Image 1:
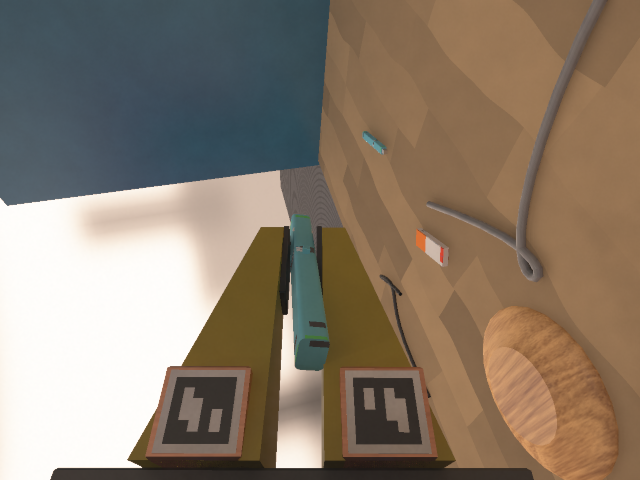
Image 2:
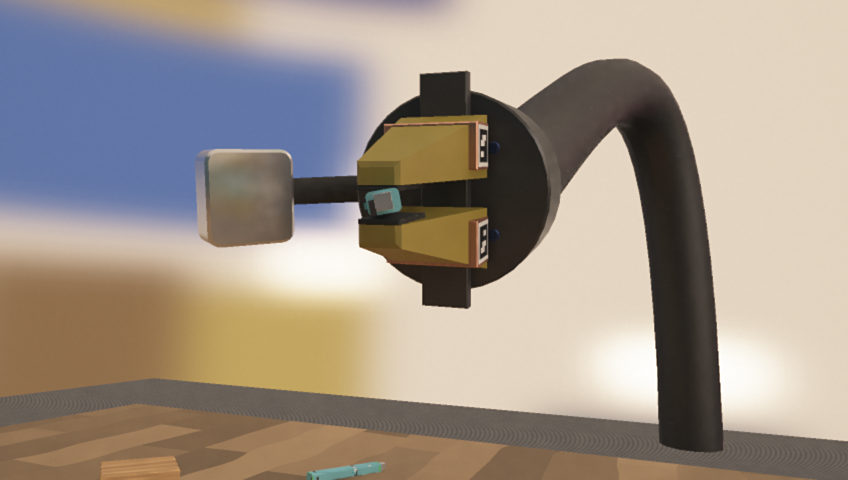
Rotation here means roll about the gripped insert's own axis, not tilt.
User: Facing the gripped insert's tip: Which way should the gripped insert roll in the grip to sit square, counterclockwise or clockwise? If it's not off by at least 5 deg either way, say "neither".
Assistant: clockwise
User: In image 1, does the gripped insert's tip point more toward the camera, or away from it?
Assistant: away
